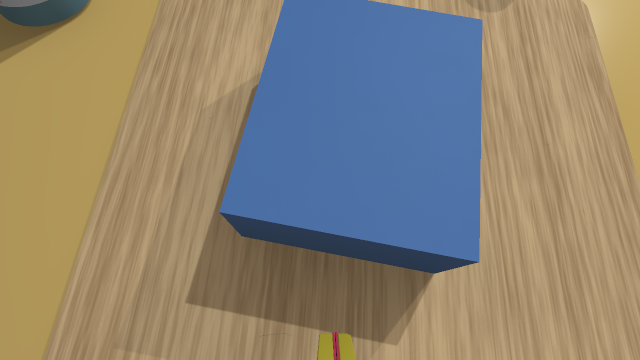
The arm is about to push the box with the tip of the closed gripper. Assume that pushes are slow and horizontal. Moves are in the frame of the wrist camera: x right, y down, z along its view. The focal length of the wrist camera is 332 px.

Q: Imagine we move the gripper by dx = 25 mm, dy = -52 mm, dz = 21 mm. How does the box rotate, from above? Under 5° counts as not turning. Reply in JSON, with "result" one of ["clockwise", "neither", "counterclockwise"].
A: {"result": "counterclockwise"}

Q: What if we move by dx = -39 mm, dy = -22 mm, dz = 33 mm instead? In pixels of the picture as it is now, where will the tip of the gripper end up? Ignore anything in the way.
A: (245, 255)

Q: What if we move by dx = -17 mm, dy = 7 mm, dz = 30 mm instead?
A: (293, 323)

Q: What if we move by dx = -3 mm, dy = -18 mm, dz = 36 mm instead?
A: (324, 262)
